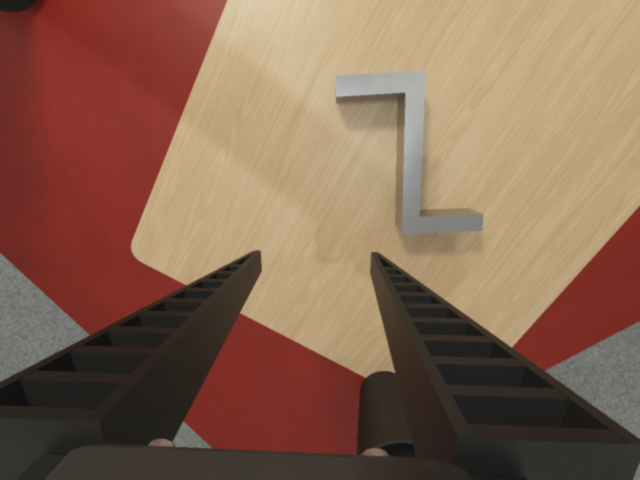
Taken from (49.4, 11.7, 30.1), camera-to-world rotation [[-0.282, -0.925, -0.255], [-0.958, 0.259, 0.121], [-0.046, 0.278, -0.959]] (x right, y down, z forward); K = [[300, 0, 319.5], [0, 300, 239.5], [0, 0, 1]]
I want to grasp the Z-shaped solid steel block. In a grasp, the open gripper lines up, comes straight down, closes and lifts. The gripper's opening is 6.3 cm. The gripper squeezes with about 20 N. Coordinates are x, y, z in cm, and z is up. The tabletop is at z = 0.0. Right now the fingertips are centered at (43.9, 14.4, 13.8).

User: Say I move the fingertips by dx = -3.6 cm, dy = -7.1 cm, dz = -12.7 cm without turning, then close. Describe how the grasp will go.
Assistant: A finger hits the Z-shaped solid steel block on the way in.
